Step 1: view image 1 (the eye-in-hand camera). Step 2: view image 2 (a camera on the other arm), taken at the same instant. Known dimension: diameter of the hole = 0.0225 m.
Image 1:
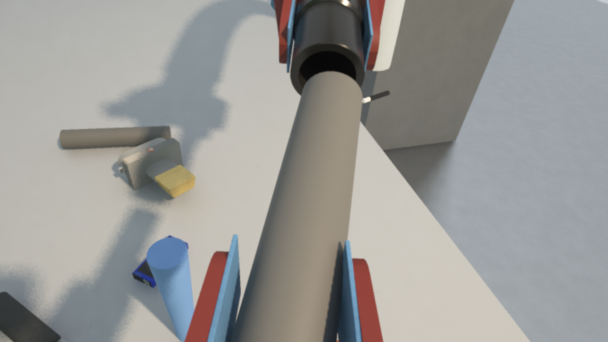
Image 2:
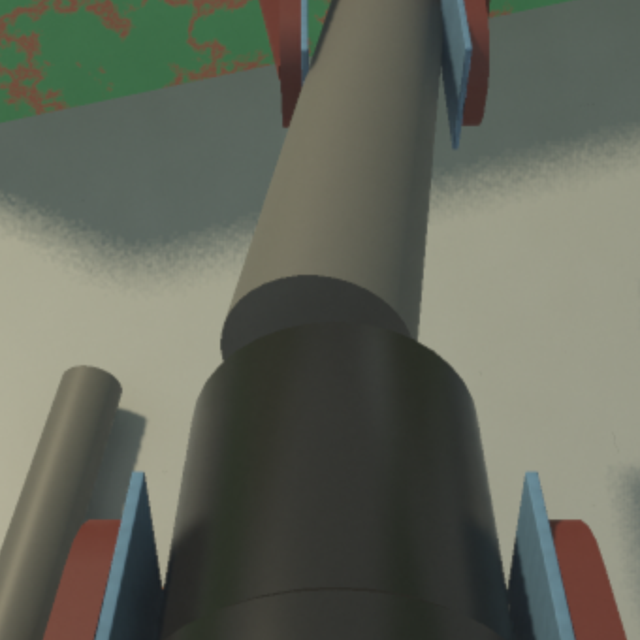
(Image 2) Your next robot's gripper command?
Swing the grasped object's tail end 7 deg left, pivoting on its tip. Move the grasped object 2.0 mm right. Then push it straight in.
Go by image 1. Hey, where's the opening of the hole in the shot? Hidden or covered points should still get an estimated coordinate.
[327, 76]
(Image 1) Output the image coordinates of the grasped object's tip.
[332, 97]
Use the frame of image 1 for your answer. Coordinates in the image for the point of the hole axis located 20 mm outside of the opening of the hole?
[326, 110]
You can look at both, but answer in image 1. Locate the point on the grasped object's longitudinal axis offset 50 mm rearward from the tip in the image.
[310, 207]
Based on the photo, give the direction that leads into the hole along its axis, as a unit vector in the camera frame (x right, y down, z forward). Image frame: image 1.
[0.06, -0.76, 0.64]
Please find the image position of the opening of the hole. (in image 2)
[335, 434]
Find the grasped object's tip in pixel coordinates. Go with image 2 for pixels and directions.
[317, 356]
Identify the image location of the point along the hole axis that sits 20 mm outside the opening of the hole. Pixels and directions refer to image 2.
[335, 318]
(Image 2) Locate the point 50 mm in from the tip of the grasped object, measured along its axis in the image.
[360, 146]
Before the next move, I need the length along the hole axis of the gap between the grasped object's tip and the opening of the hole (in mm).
12.8 mm
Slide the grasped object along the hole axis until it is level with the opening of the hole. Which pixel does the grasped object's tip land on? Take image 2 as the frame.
[315, 433]
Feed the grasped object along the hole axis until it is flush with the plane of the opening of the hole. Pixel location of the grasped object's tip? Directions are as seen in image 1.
[332, 76]
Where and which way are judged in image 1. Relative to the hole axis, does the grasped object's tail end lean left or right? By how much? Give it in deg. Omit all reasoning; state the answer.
Left, 6 deg
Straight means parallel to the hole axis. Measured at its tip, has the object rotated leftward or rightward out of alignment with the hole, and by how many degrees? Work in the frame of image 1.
Rightward, 6°
